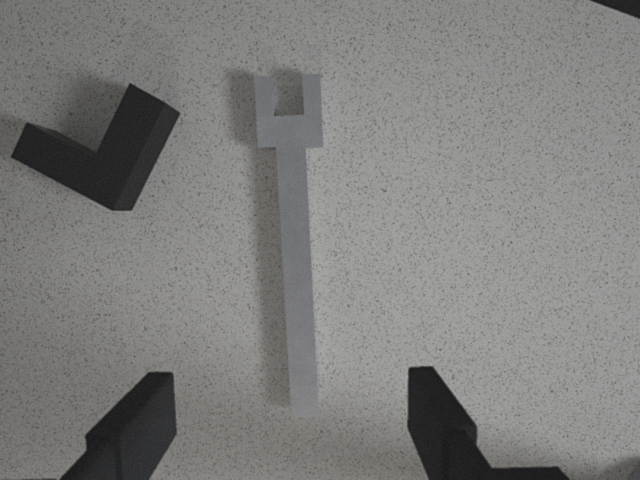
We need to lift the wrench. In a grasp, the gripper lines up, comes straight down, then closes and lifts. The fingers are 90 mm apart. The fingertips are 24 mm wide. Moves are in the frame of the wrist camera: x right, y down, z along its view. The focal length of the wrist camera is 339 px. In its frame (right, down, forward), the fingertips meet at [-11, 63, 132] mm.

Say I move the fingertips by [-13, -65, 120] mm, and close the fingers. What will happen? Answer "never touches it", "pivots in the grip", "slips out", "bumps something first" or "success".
success

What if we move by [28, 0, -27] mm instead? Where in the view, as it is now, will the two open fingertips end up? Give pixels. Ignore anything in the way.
[229, 445] and [517, 438]

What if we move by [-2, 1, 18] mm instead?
[188, 387] and [392, 383]

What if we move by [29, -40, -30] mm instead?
[228, 316] and [526, 311]

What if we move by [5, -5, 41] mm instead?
[221, 354] and [396, 351]
